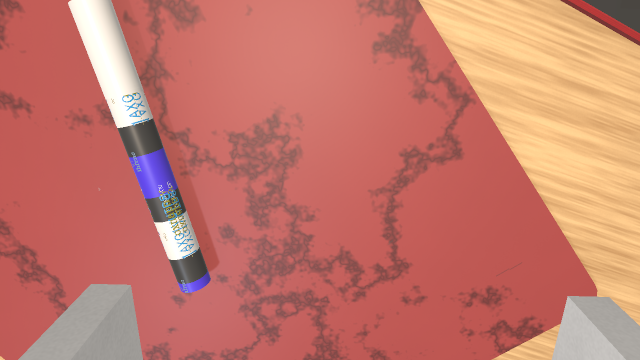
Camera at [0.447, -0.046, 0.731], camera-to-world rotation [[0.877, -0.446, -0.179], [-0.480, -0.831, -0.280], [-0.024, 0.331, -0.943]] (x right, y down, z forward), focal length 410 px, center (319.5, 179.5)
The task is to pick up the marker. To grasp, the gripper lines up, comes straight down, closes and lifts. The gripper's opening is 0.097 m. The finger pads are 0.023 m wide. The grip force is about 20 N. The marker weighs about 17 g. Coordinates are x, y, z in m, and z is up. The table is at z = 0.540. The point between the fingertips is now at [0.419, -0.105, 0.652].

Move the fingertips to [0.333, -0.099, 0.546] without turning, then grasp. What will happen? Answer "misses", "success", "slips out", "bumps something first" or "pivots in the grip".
success
